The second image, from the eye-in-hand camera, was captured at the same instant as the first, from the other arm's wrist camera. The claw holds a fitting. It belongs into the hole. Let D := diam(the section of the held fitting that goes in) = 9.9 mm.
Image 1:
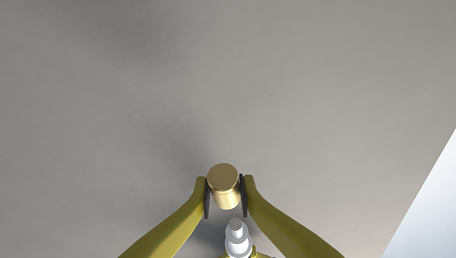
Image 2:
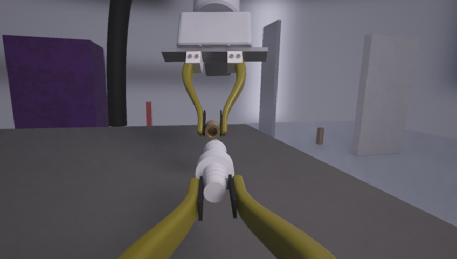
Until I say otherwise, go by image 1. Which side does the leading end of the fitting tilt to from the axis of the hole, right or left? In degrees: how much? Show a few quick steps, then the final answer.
Leading end at (235,224)
50 mm back along its center line: (238,242)
If it were straight, that would be at (239,242)
The difference has a component of 1.1 px left
At about 1.14 px/mm, that's 1.1 / 1.14 = 1.0 mm
Its tail end leans asin(1.0 / 50) = 1° that way, so its leading end points right
=> Right, 1°
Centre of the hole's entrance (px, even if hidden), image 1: (226,196)
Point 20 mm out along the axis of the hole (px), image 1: (229,209)
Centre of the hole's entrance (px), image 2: (212,131)
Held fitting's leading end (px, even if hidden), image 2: (215,144)
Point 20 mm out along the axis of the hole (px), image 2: (212,137)
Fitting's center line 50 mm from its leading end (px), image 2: (215,166)
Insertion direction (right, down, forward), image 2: [-0.07, -0.24, 0.97]
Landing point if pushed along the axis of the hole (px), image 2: (214,131)
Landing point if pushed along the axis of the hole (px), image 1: (230,197)
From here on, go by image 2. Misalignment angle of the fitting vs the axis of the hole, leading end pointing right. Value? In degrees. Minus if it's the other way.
1
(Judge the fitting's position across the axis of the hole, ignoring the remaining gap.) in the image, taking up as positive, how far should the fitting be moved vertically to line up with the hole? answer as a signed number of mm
-0.9 mm
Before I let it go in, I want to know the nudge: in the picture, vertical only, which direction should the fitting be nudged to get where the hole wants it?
Down
